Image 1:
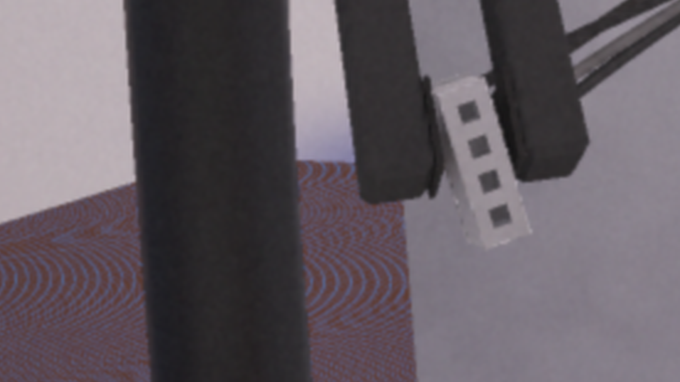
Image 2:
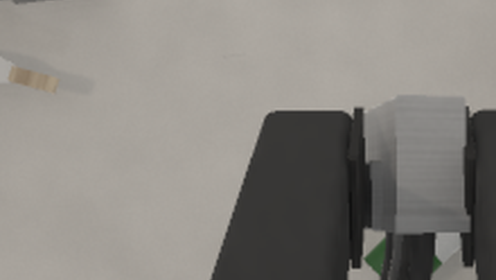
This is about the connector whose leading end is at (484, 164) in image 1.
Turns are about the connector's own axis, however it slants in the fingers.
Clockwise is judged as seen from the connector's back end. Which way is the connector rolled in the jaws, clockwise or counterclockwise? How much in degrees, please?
11.4 degrees clockwise
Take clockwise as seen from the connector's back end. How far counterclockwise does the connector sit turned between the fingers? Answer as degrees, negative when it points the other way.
-11.4
